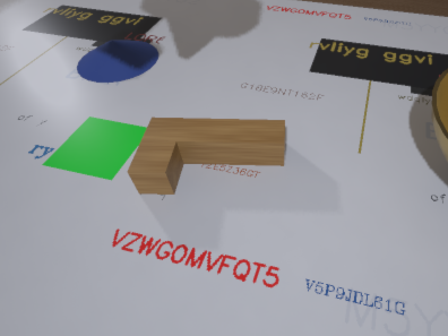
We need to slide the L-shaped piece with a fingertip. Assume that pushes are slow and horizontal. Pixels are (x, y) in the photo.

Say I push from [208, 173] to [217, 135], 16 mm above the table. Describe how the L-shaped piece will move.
It slides, and turns counterclockwise by about 15° (seen from above).
